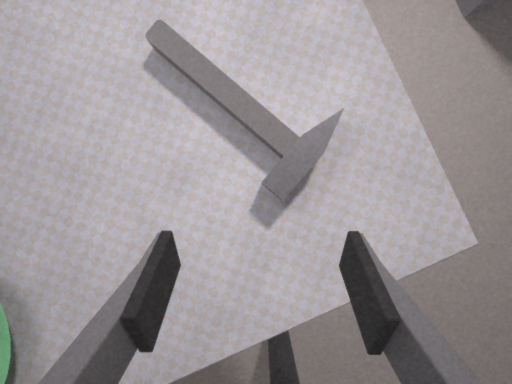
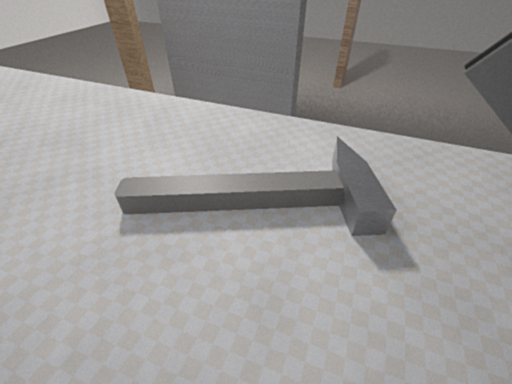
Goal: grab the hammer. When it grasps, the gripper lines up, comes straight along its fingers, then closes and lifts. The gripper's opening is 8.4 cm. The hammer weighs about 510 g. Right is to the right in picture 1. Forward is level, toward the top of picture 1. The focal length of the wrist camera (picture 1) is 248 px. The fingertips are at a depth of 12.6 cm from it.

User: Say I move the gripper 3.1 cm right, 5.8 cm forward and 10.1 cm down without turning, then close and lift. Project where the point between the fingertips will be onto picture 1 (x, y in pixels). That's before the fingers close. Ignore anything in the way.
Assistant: [293, 162]

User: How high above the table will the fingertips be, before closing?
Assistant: 3.3 cm

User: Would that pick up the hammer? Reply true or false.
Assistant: false

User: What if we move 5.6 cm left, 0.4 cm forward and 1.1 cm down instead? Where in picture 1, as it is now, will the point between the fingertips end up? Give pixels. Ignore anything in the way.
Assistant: [158, 237]

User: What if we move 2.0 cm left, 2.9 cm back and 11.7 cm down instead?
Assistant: [238, 253]
